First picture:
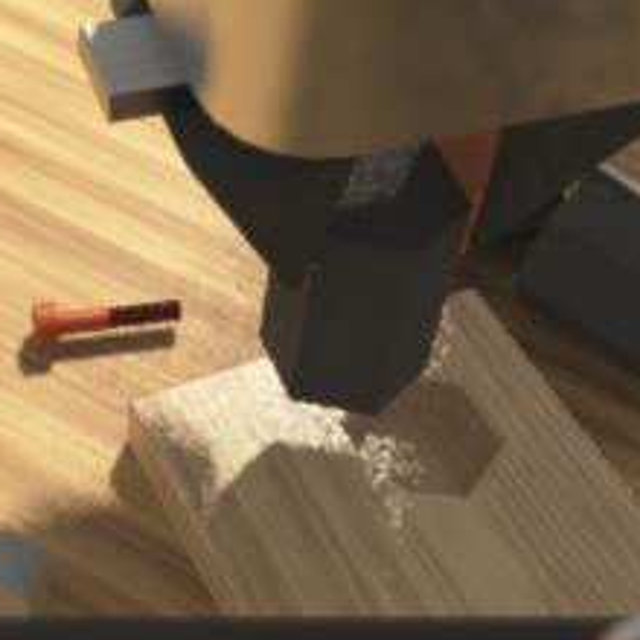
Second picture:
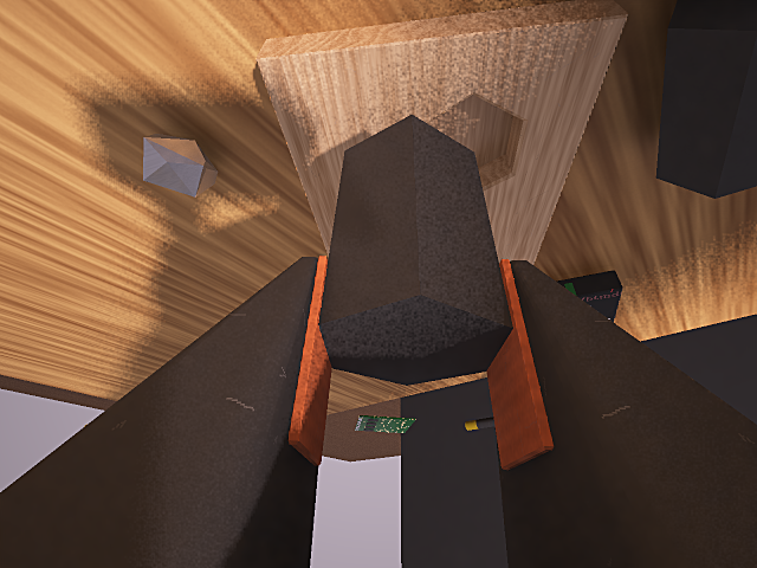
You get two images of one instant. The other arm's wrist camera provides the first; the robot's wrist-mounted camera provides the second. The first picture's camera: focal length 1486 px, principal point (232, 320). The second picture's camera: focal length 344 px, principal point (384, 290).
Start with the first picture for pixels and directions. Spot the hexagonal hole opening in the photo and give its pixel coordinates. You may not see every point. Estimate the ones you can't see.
(423, 432)

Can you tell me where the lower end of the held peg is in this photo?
(342, 351)

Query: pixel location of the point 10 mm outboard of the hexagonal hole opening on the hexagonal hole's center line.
(433, 400)

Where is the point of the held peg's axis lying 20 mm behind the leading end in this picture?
(358, 278)

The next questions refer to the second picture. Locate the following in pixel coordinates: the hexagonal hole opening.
(467, 154)

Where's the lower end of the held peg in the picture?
(407, 182)

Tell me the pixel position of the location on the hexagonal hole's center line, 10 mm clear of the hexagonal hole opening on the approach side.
(472, 176)

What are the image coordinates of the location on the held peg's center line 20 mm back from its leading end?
(409, 248)

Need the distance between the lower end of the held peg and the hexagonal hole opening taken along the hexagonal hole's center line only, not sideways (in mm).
22.3

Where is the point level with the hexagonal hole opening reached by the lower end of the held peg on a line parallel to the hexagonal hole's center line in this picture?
(406, 129)

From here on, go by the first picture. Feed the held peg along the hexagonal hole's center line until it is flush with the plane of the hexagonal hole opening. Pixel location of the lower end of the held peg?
(326, 424)

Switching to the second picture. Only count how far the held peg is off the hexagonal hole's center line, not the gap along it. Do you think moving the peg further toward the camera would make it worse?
Yes

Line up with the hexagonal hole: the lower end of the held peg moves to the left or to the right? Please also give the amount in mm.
15.6 mm right

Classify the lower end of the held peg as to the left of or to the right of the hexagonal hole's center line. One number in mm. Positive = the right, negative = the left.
-15.6

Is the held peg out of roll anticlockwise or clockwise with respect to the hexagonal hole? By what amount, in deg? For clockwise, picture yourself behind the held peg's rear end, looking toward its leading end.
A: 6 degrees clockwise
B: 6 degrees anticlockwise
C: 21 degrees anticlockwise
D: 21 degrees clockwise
A

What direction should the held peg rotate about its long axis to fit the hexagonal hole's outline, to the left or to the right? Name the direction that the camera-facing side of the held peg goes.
Left
